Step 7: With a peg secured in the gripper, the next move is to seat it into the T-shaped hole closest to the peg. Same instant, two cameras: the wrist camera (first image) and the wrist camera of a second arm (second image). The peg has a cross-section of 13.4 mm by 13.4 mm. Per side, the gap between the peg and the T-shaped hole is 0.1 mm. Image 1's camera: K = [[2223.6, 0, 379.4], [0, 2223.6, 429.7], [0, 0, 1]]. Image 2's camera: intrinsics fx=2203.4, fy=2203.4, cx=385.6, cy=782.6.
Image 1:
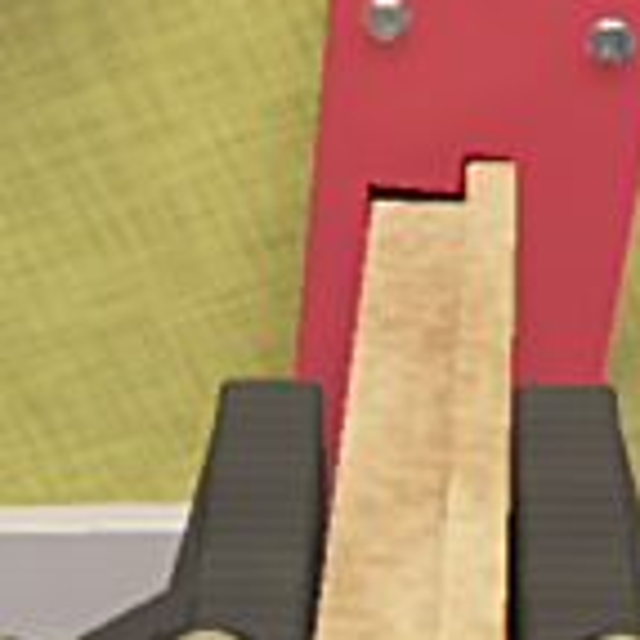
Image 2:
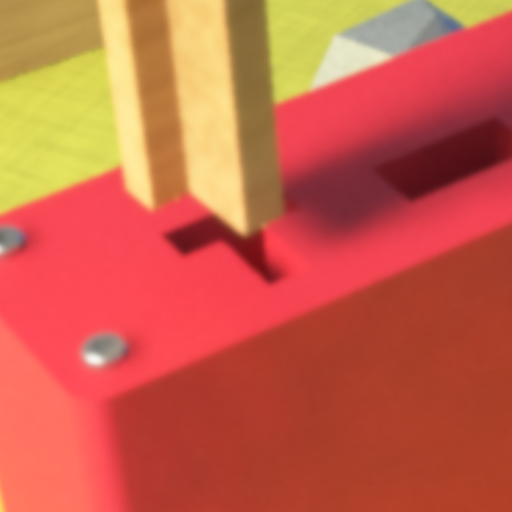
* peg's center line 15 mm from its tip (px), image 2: (209, 63)
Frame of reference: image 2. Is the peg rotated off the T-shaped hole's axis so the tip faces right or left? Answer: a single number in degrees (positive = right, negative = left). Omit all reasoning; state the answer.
-0.4
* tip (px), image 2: (223, 198)
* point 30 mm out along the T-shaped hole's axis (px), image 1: (433, 382)
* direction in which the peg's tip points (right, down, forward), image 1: [0.06, -0.57, 0.82]
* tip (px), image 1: (443, 221)
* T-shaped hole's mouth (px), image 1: (433, 211)
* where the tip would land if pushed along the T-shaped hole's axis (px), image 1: (443, 191)
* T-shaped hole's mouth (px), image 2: (253, 242)
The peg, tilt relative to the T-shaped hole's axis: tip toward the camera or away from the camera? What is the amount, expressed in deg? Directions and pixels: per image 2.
away, 2.6 deg
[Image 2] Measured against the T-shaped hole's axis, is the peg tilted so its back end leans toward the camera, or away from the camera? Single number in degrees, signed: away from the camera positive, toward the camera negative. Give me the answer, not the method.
-2.6
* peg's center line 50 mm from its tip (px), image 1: (419, 533)
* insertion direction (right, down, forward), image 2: [0.04, 0.65, 0.76]
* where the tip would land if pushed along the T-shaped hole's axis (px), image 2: (229, 248)
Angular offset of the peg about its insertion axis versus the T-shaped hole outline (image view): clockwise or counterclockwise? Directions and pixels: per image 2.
counterclockwise
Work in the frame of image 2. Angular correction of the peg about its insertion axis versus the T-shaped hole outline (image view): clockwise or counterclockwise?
clockwise
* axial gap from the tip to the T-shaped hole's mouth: 6 mm
